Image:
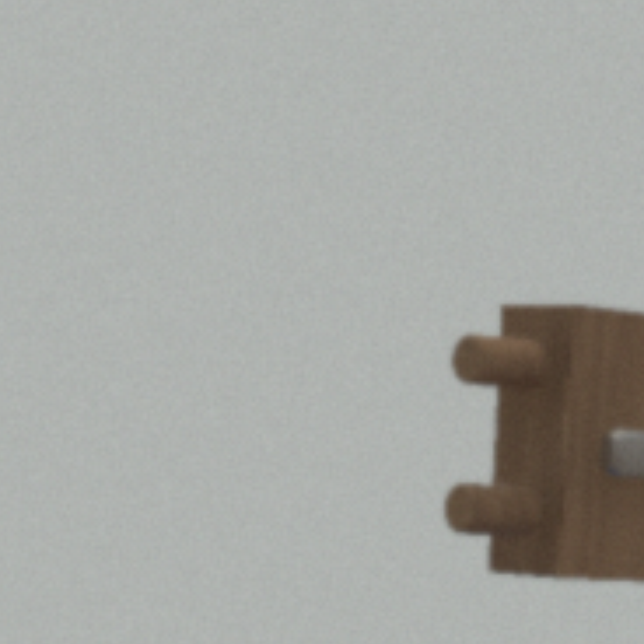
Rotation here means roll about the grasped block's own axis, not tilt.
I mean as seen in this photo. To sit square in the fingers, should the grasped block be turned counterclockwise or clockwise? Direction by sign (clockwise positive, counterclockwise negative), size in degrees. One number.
+9.6

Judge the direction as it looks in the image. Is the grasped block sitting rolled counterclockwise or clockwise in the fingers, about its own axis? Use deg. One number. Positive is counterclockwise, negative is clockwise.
+9.6

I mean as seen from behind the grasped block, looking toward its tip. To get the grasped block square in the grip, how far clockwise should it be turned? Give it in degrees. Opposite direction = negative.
-9.6
